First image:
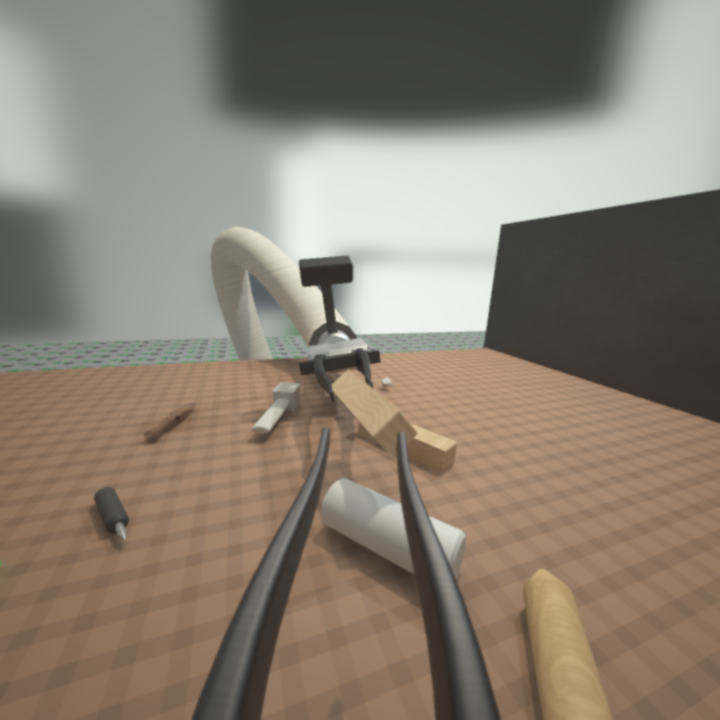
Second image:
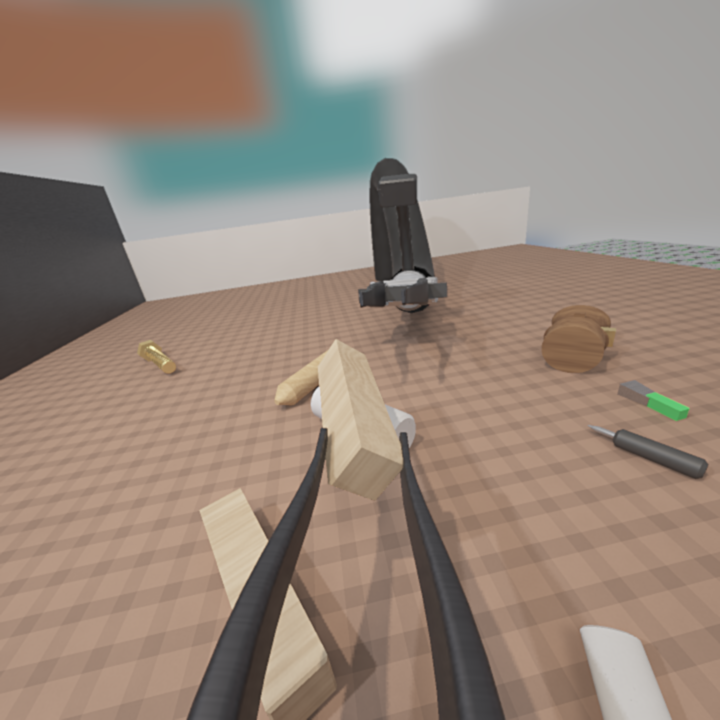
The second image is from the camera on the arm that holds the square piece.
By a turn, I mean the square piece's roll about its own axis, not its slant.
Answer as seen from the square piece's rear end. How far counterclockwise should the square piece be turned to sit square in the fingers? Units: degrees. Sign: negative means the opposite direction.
32
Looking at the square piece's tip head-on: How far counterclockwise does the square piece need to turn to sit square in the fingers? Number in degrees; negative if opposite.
-32
